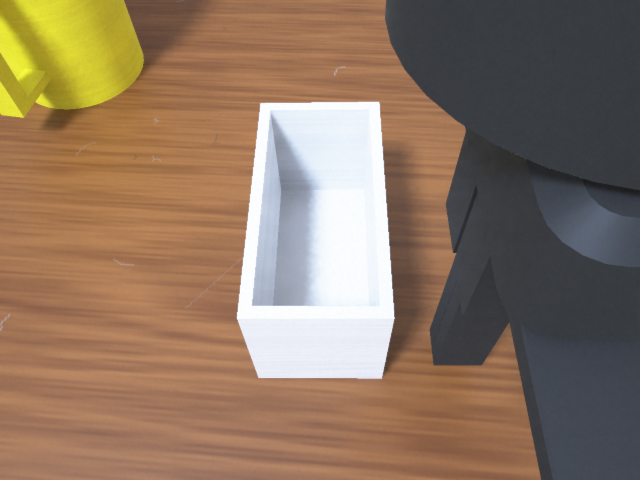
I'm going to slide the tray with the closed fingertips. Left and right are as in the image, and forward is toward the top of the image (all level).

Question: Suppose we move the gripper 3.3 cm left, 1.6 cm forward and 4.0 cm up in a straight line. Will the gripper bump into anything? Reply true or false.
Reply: true
